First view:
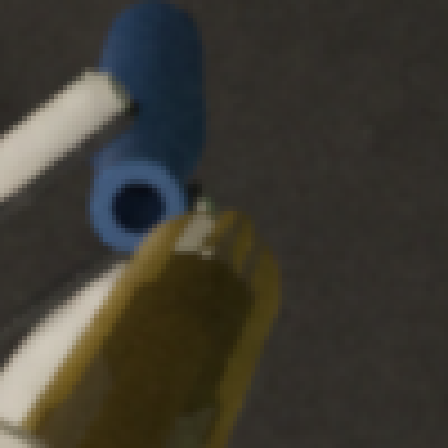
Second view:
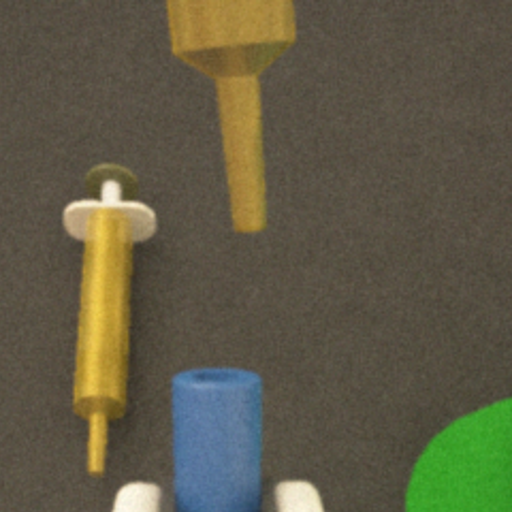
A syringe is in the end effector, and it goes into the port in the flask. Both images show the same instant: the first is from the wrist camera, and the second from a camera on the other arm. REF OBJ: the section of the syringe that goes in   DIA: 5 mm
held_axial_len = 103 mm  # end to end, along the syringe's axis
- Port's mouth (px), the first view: (138, 207)
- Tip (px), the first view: (234, 228)
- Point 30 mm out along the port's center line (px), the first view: (129, 289)
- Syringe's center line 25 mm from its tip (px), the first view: (196, 302)
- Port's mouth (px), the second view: (216, 376)
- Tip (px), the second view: (250, 228)
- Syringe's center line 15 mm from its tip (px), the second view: (238, 97)
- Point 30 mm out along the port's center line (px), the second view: (213, 103)
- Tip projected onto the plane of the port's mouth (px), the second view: (250, 362)
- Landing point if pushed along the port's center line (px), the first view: (230, 187)
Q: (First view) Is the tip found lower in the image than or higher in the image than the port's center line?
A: Higher
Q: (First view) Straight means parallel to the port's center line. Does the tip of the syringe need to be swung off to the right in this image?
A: No.
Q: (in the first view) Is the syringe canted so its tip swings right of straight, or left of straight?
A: Right
